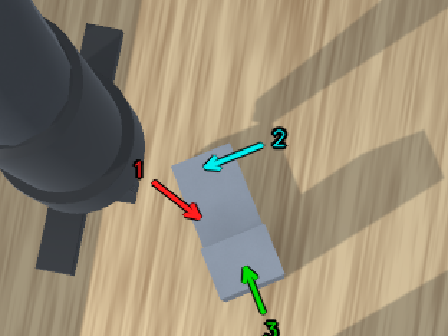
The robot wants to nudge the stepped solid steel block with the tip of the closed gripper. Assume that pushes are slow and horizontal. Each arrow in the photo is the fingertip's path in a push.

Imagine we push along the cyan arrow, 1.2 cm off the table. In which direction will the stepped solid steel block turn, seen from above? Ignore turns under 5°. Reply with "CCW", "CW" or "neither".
CCW
